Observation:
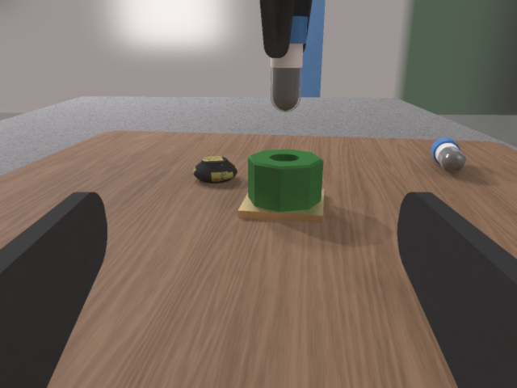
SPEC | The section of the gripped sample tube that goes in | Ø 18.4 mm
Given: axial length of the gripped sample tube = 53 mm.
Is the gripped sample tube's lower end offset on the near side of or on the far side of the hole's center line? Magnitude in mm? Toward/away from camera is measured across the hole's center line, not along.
Unclear from this view: probably between 6.0 mm to the near side and 5.0 mm to the far side. I'd look again from closer, or from another side.
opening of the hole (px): x=284, y=157
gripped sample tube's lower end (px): x=285, y=111
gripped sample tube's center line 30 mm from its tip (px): x=286, y=59
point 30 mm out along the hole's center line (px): x=285, y=109
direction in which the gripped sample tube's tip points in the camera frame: [0.00, 0.94, 0.35]
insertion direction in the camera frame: [0.00, 0.94, 0.34]
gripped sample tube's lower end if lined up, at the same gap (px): x=285, y=111
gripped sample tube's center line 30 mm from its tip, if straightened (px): x=286, y=59
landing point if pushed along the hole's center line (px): x=284, y=157
